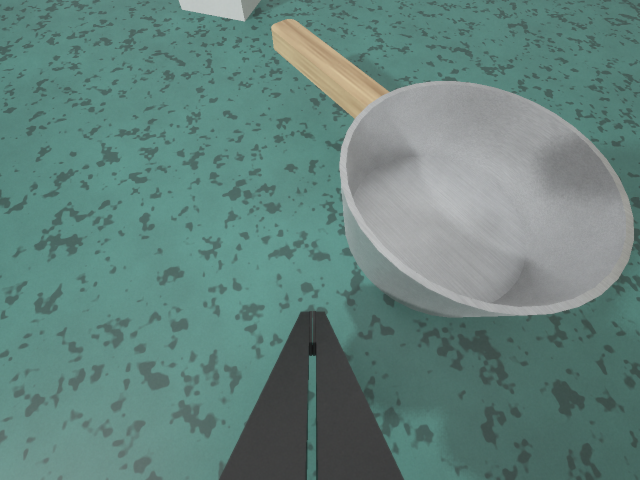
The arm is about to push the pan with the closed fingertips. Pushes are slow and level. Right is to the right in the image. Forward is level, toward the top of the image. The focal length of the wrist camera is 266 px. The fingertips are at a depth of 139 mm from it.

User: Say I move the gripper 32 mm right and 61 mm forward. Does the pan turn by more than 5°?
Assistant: Yes.

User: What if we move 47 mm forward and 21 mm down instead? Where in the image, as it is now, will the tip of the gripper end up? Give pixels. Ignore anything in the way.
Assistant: (313, 249)

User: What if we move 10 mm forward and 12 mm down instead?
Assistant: (312, 303)

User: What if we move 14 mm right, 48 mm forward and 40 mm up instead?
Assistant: (343, 197)

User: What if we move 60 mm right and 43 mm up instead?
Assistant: (470, 298)

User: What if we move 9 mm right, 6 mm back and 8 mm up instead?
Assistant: (330, 327)

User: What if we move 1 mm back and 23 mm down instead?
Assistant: (312, 325)
